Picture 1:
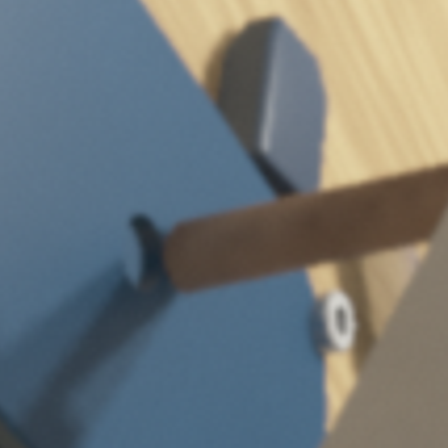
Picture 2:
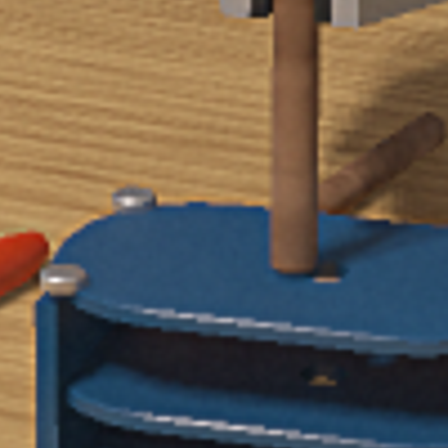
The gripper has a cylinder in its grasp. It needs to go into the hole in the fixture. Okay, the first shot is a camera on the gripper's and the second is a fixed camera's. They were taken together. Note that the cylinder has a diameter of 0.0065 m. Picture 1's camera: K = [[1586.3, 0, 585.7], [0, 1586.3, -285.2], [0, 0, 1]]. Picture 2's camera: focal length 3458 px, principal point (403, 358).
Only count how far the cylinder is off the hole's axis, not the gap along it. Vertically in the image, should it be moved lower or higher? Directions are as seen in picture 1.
Higher

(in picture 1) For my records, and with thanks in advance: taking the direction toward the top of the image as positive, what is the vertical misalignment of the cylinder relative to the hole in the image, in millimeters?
-1.2 mm

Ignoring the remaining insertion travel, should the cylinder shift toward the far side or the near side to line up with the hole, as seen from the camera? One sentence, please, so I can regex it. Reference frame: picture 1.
It should shift toward the near side.

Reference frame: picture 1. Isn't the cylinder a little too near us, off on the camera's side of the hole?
No

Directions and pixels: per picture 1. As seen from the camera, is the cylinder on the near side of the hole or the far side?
far
